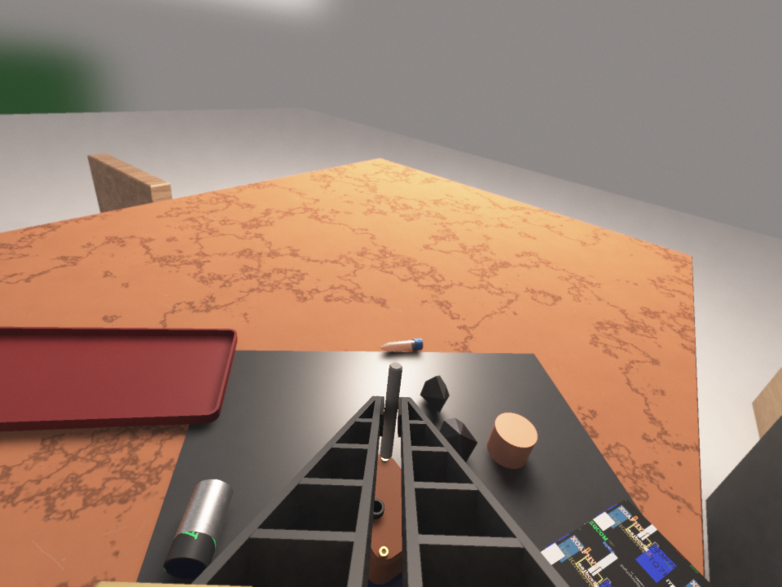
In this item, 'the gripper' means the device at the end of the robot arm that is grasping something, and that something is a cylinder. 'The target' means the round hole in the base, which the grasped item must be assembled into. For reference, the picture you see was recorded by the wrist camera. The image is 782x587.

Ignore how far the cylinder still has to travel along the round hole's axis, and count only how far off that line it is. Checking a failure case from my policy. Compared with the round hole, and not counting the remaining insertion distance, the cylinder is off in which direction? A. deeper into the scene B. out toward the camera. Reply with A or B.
A
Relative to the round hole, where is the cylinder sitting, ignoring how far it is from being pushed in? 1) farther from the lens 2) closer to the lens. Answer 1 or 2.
1
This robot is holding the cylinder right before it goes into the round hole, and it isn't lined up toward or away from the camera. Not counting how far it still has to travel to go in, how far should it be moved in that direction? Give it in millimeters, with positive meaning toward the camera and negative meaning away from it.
+7.9 mm
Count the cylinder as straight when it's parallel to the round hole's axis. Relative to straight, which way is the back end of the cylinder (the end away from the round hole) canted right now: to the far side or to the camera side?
Far side
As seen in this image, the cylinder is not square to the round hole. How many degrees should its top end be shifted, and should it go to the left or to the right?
4 degrees, to the right
